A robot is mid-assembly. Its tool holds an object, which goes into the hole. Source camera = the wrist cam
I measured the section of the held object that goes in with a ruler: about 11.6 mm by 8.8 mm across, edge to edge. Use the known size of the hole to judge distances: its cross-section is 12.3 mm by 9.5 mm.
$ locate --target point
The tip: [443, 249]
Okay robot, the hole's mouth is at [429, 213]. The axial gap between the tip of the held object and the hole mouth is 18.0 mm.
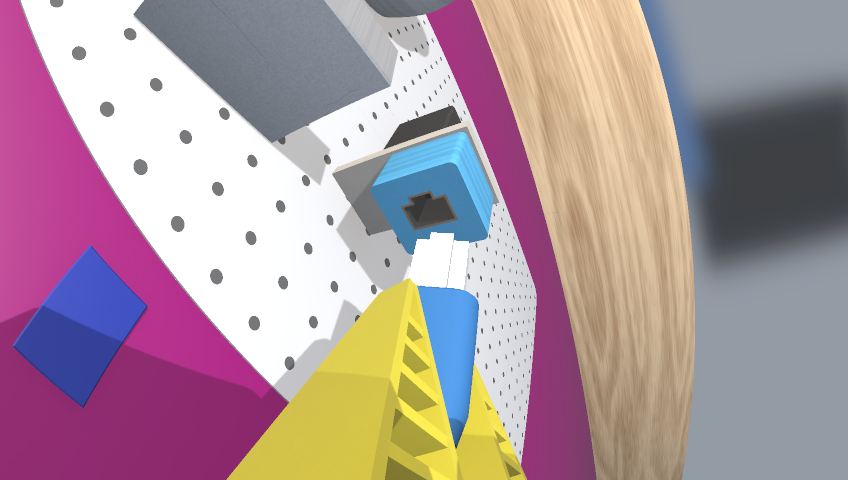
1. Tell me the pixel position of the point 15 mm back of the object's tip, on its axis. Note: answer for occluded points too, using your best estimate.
[434, 302]

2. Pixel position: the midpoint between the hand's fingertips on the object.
[425, 321]

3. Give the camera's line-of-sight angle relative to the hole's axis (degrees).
38.0

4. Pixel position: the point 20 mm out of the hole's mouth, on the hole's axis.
[411, 262]

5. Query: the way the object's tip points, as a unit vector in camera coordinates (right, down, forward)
[0.15, -0.72, 0.68]

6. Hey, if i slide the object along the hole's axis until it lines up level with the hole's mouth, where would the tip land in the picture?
[456, 205]

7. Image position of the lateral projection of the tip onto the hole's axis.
[413, 256]

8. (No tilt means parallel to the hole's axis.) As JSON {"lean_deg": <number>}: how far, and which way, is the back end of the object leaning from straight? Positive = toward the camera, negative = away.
{"lean_deg": -4.7}

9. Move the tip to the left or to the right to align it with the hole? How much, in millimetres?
6.2 mm left

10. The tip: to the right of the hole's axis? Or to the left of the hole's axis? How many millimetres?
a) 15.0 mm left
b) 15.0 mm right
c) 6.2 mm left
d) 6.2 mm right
d

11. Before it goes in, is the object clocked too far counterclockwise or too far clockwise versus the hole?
clockwise

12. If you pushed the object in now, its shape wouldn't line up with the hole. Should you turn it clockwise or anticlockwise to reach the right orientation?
Turn it anticlockwise.

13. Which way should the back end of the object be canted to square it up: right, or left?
It should be canted left.

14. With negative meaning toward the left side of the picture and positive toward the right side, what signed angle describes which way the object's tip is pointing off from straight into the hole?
-5.1°

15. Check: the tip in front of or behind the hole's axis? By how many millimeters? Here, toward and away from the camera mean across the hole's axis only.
5.3 mm in front
